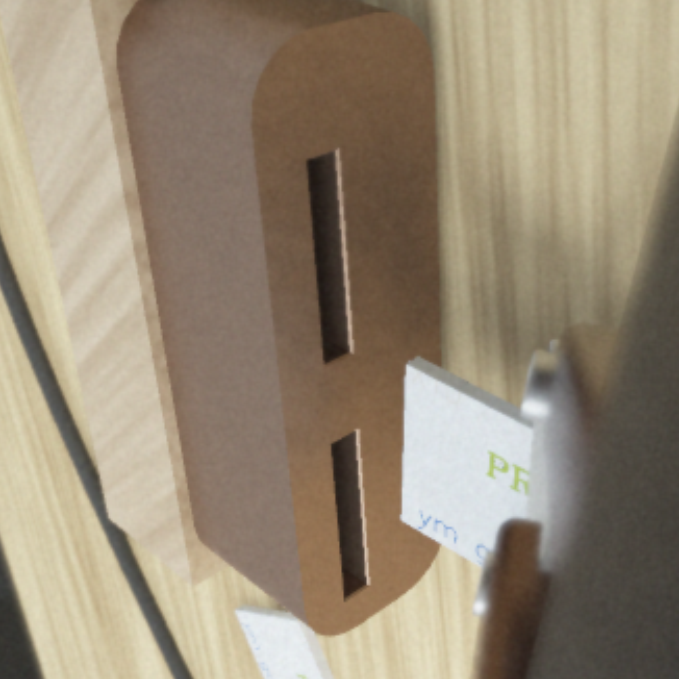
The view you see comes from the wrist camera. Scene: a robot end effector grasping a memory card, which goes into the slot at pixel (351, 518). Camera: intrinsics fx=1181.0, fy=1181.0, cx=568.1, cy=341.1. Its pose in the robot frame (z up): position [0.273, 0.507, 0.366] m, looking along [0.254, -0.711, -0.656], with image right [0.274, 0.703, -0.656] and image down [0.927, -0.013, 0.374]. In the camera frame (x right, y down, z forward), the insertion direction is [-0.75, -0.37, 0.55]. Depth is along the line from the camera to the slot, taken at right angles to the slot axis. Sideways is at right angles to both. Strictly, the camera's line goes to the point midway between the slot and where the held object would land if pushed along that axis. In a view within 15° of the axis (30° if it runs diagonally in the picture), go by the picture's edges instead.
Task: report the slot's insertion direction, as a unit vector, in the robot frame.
[-0.41, -0.91, 0.00]

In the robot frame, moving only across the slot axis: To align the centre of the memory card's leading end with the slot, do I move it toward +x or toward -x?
+x

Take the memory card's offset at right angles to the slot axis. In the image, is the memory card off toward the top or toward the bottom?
Top

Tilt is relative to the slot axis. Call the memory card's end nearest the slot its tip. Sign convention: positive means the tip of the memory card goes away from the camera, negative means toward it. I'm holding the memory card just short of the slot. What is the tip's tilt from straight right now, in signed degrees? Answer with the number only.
-9

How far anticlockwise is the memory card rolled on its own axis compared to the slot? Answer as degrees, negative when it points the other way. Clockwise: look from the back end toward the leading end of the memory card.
+1

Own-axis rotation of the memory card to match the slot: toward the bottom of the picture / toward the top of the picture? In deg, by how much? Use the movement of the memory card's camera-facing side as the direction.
1° up

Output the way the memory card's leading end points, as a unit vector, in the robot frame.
[-0.49, -0.86, 0.13]

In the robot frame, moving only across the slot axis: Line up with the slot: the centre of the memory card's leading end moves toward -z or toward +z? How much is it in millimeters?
1.6 mm +z

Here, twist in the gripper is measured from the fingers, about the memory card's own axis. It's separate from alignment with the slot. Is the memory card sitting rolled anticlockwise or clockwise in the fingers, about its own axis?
Anticlockwise

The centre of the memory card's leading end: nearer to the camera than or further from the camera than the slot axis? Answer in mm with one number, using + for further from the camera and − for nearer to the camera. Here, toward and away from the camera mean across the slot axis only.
-11.9

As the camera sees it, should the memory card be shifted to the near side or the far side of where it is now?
the far side
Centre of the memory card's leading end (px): [408, 441]
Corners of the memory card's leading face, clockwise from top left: [404, 363], [416, 355], [411, 510], [400, 519]
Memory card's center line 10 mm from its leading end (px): [475, 478]
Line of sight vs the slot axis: 52°
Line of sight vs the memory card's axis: 61°
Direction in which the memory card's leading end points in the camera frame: [-0.83, -0.39, 0.41]

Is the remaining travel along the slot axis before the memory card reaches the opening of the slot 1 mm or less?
No
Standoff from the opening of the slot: 9.9 mm
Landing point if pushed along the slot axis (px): [353, 407]
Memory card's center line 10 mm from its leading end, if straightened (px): [467, 477]
